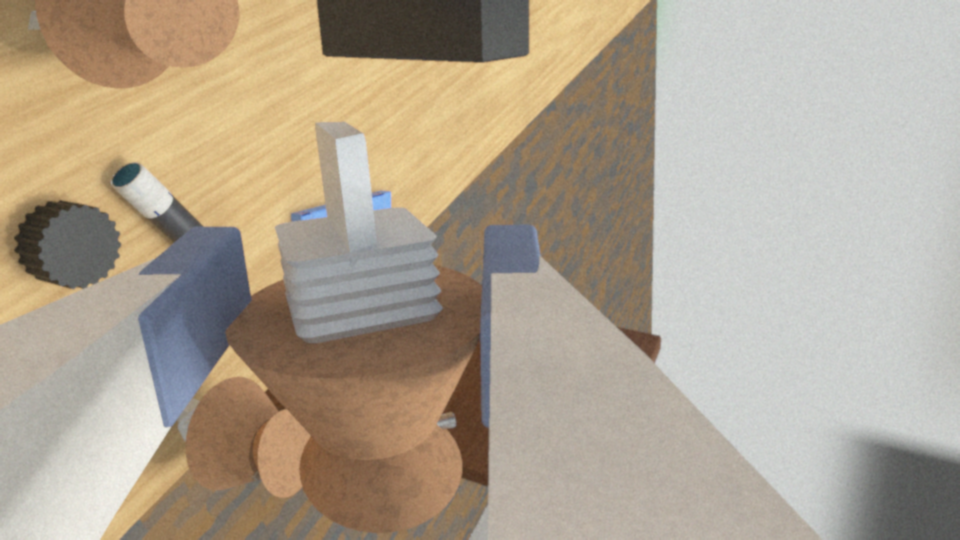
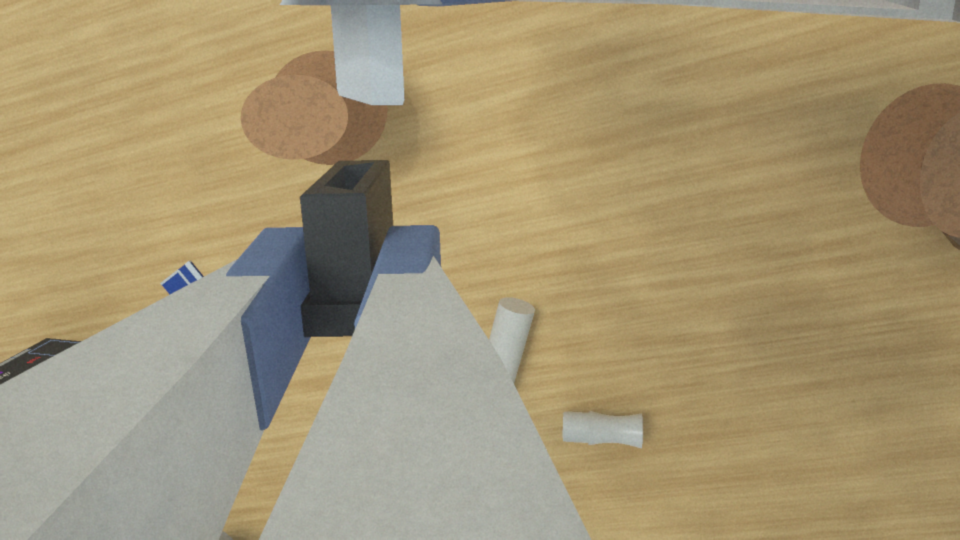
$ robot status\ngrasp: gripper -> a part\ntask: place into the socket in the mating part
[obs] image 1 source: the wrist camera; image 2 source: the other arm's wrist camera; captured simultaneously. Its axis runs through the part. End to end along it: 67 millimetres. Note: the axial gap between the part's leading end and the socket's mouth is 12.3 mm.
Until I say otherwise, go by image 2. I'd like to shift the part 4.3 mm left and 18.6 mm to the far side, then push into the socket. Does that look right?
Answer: No. That move goes the wrong way. Tilt the part's tail end 2.5 degrees to the far side, pivoting on its tip. Roll it 32.4 degrees clockwise, as seen from its tail end. Shift the part 4.3 mm left and 18.6 mm to the near side. Then slide it straight in.
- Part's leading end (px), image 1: (339, 128)
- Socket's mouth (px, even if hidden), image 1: (421, 56)
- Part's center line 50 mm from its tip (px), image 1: (370, 384)
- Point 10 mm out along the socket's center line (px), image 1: (425, 123)
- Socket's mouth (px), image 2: (349, 174)
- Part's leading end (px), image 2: (365, 98)
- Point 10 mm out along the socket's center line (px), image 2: (345, 121)
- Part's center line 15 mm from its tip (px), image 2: (360, 22)
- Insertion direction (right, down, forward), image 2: [0.02, 0.94, 0.33]
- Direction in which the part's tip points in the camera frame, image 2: [0.00, 0.93, 0.37]
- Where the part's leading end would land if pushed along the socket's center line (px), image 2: (370, 157)
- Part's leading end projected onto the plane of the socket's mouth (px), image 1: (331, 54)

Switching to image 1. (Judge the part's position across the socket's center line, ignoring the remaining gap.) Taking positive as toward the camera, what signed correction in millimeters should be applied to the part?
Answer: +13.0 mm

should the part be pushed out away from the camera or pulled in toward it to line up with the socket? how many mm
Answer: pulled in toward the camera, 13.0 mm

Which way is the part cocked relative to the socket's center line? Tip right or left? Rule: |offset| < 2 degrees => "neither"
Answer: neither
